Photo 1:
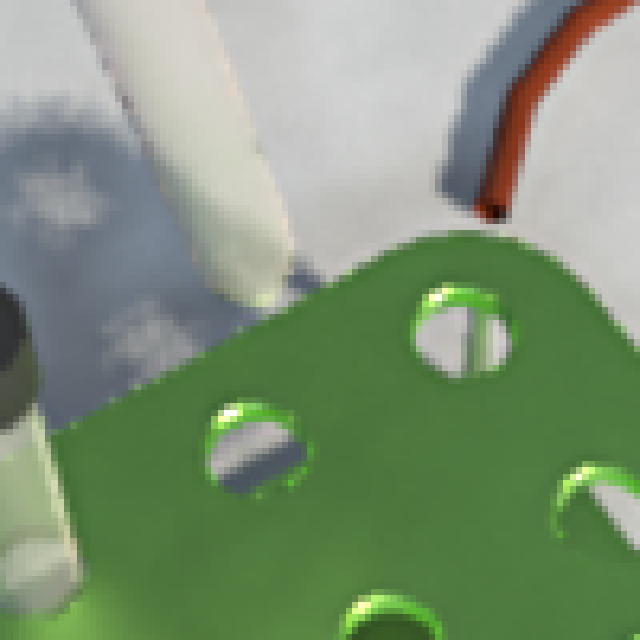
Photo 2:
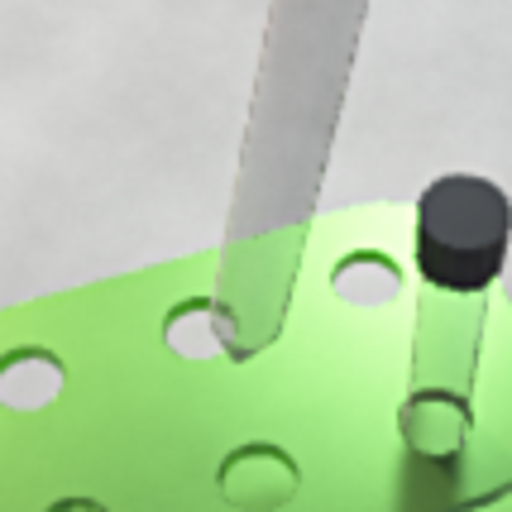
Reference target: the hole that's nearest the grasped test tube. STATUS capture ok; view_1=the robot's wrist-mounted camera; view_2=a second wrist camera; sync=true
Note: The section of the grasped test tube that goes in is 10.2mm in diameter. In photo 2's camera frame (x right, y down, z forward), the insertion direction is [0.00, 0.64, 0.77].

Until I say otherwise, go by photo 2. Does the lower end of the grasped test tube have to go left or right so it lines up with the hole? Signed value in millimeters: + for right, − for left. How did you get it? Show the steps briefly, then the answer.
Lower end at [237, 356], hole at [258, 477]
Gap along the axis ≈ 34.7 mm
Pushed straight in, it lands at [245, 474]
Its miss has a component of 12.9 px left
Scale that way ≈ 6.39 px/mm
Offset = 12.9 / 6.39 = 2.0 mm
Answer: +2.0
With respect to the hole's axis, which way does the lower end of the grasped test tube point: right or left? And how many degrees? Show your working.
Lower end at [237, 356]
50 mm back along its center line: [294, 107]
If it were straight, that would be at [223, 115]
The difference has a component of 72.4 px right
At about 8.87 px/mm, that's 72.4 / 8.87 = 8.2 mm
Its top leans asin(8.2 / 50) = 9° that way, so its lower end points left
Answer: left, 9°
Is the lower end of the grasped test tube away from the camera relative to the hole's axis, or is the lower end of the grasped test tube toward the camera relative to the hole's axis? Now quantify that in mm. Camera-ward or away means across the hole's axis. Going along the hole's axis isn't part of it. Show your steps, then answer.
Photo 2: lower end at [237, 356], hole at [258, 477]
Photo 1: lower end at [263, 297], hole at [256, 450]
Let g be the gap along the axis, d the offset away from photo 2's camera, and s the offset to the right in photo 2
s ≈ -2.0 mm
In photo 2 it looks 16.9 mm out along the axis: 0.47 g + 0.88 d + 0.01 s = 16.9
In photo 1 it looks 15.9 mm out along the axis: 0.47 g - 0.87 d - 0.17 s = 15.9
Solving: g = 34.5 mm, d = 0.8 mm
Answer: away, 0.8 mm
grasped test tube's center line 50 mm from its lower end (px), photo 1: [151, 26]
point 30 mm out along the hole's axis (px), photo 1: [245, 320]
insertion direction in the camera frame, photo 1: [0.17, 0.60, 0.79]
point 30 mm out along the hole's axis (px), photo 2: [253, 377]
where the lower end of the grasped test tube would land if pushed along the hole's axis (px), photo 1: [274, 450]
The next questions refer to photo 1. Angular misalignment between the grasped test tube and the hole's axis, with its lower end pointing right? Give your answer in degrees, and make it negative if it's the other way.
+9
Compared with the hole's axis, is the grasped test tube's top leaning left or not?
yes
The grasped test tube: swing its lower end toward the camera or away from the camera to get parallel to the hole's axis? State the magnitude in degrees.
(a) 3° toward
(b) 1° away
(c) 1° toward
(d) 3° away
a
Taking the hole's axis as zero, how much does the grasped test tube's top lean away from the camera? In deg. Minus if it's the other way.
-3
